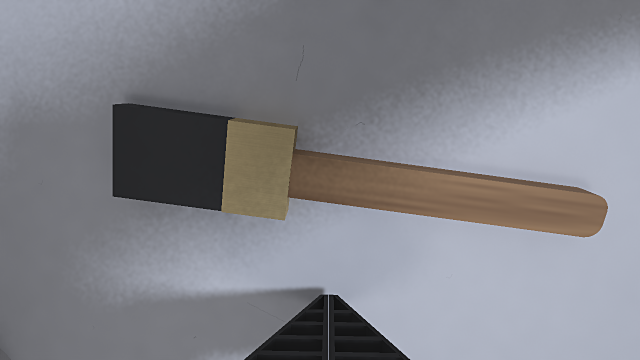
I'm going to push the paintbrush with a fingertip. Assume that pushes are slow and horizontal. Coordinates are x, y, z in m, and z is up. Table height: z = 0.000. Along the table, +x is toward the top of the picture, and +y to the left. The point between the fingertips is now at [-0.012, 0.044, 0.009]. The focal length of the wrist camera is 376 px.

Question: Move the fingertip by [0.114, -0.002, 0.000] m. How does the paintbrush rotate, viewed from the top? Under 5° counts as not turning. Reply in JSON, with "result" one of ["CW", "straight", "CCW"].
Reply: {"result": "CCW"}
